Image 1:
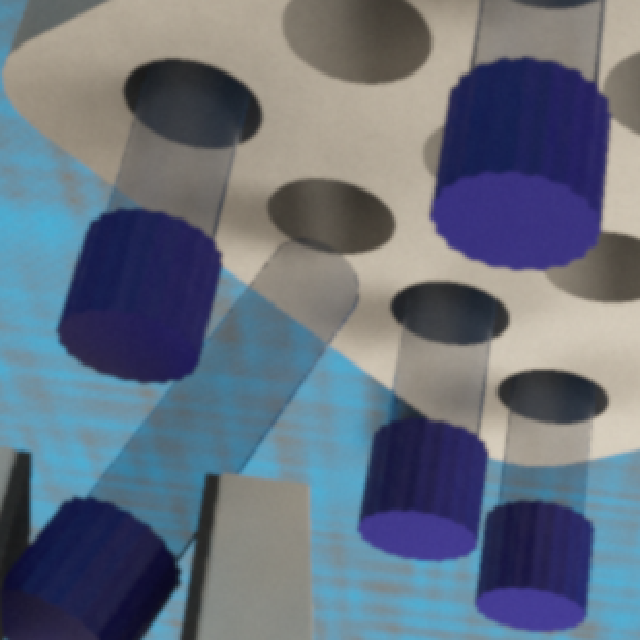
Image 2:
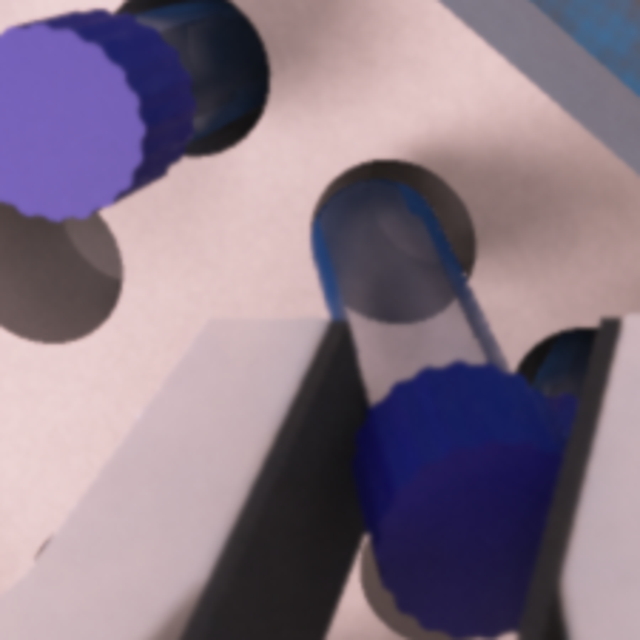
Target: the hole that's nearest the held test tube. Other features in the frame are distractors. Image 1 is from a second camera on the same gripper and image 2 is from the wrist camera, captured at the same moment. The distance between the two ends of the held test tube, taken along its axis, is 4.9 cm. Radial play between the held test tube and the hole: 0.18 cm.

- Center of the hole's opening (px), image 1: x=331, y=217
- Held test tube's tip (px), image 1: x=320, y=272
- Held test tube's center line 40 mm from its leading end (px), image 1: x=108, y=561
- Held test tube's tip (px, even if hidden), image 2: x=374, y=237
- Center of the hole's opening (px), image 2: x=392, y=243
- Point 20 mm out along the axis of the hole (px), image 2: x=332, y=304
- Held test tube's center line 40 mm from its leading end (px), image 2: x=463, y=470
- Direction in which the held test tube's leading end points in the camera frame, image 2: [-0.29, -0.46, 0.84]
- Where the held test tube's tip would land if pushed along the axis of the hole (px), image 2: x=391, y=222
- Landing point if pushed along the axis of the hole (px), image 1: x=329, y=226
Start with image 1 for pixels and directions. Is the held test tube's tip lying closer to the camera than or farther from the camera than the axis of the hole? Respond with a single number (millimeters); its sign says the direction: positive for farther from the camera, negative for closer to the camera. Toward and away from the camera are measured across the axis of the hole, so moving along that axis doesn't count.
2
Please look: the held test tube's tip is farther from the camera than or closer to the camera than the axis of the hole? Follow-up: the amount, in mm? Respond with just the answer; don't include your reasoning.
Farther, 2 mm
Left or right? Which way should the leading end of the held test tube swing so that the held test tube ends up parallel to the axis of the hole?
Left
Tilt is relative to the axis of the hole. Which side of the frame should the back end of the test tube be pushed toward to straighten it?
Right
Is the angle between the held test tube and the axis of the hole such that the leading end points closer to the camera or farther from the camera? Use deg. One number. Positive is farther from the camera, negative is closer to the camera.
9
